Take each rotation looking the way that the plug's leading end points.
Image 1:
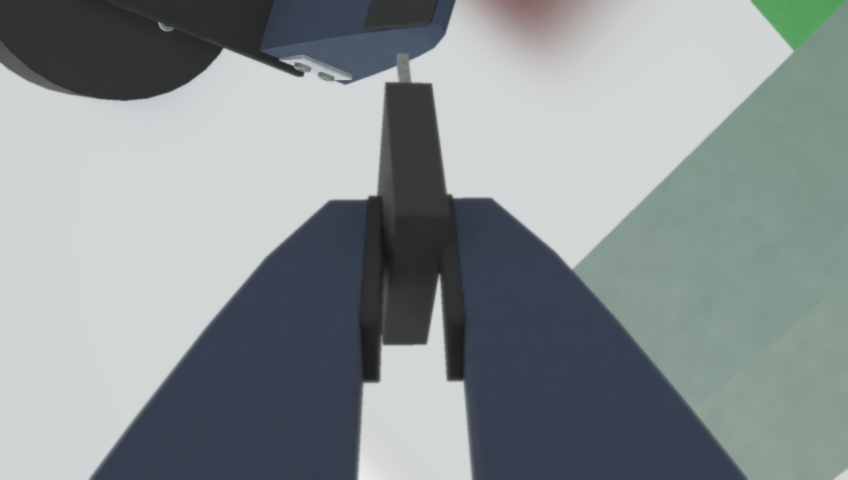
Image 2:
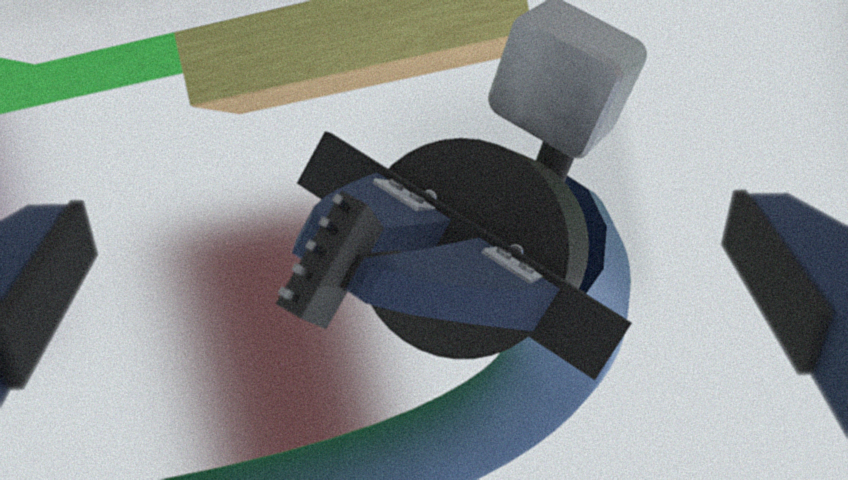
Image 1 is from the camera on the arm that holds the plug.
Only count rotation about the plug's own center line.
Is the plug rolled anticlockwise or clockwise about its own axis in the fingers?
clockwise
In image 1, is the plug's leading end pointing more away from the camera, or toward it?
away
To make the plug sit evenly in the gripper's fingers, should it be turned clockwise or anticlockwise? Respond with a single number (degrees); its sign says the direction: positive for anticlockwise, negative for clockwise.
+5
